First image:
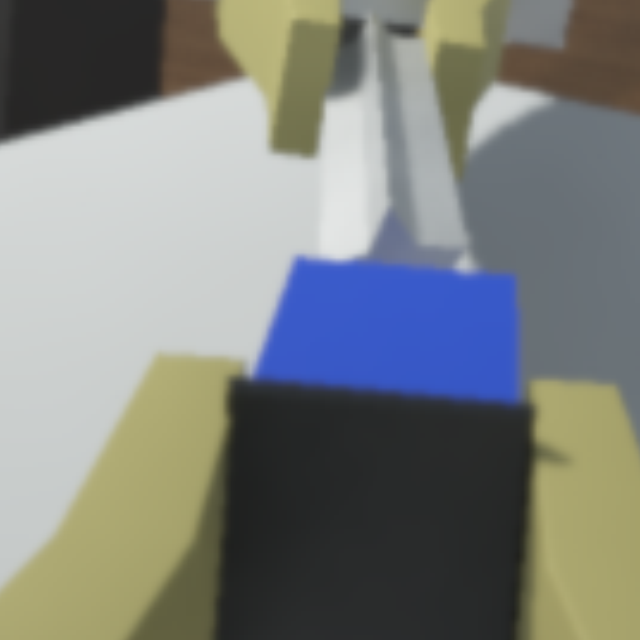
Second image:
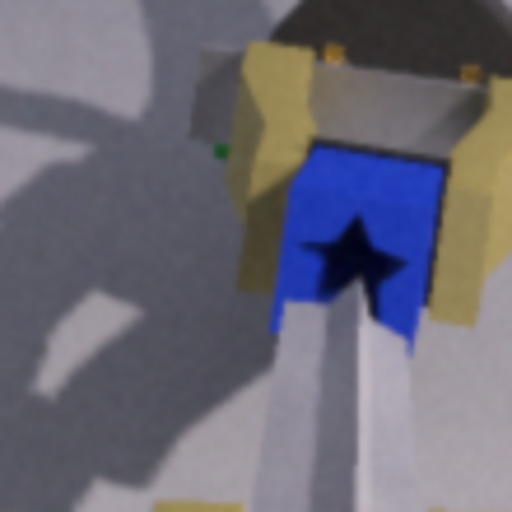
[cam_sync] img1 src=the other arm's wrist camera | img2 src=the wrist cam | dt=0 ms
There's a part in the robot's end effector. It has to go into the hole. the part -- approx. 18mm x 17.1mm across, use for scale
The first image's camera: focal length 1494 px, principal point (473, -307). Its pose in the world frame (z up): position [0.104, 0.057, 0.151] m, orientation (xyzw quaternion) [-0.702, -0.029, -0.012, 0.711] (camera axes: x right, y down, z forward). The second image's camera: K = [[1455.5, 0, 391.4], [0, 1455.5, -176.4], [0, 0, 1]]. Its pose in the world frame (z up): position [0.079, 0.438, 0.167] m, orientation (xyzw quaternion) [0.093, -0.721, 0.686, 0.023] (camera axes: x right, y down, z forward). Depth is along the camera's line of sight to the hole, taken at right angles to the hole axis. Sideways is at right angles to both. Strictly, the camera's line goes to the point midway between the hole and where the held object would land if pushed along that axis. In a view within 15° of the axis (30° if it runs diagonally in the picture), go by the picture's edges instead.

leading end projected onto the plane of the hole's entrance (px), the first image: (376, 391)
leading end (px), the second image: (339, 340)
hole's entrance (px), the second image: (350, 270)
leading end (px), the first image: (396, 282)
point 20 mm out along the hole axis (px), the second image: (333, 312)
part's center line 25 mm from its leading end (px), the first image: (389, 204)
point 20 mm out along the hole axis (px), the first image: (409, 296)
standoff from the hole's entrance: 27 mm
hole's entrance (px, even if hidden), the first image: (396, 380)
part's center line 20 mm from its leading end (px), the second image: (336, 398)
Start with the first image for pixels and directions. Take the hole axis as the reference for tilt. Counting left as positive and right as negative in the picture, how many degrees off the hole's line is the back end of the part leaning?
7°
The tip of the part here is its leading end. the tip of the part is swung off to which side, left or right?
right
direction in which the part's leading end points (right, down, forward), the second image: [-0.02, -0.02, 1.00]
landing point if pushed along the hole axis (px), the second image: (361, 281)
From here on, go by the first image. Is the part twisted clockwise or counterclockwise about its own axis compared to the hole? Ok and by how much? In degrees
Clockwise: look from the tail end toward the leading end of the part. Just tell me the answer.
10° clockwise
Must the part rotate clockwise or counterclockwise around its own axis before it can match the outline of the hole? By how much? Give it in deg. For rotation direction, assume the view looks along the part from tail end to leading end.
10° counterclockwise
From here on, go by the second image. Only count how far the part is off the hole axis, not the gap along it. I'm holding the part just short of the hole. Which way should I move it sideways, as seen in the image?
Left.
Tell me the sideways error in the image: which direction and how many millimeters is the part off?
Right, 2 mm
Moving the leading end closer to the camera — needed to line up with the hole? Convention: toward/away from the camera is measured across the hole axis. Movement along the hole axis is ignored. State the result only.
yes
